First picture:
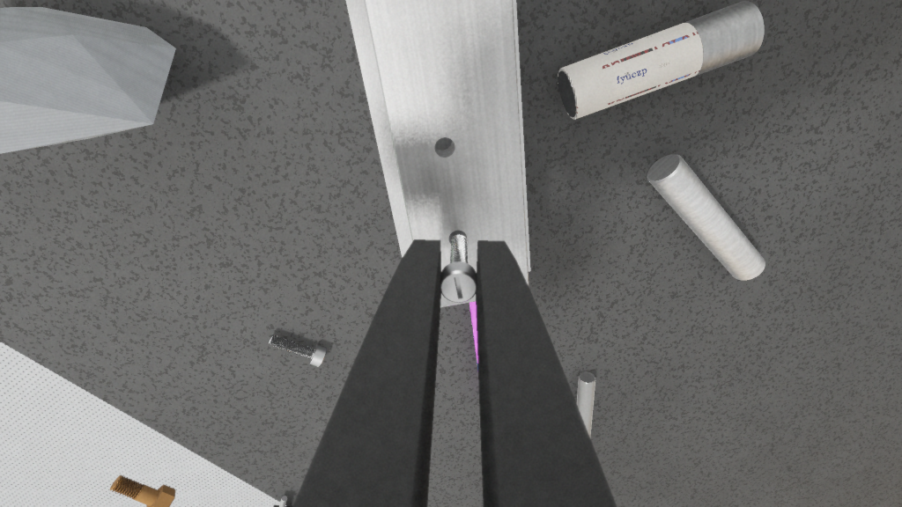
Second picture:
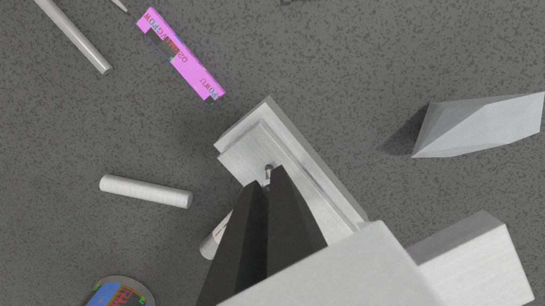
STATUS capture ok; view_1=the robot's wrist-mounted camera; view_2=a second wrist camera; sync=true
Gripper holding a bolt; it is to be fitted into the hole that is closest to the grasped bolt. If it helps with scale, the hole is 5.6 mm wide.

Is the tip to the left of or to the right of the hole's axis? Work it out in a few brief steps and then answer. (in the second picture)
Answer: Tip at (269,172), hole at (269,168)
Gap along the axis ≈ 4.3 mm
Pushed straight in, it lands at (270,169)
Its miss has a component of 1.5 px to the right
Scale that way ≈ 1.64 px/mm
Offset = 1.5 / 1.64 = 0.9 mm
Answer: Right
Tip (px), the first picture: (459,241)
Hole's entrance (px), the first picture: (457,238)
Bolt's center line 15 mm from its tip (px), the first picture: (458,267)
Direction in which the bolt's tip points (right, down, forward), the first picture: [0.02, -0.48, 0.88]
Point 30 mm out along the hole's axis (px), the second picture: (263,193)
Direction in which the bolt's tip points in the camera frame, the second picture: [-0.03, -0.30, 0.95]
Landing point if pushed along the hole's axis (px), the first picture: (457,235)
